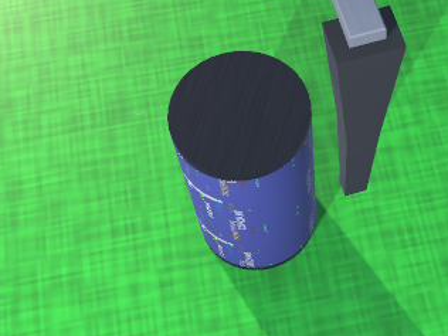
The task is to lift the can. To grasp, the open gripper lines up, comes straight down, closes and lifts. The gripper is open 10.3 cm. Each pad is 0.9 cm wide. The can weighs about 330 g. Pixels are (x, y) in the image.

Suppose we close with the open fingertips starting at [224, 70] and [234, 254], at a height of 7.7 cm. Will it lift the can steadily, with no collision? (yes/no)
yes
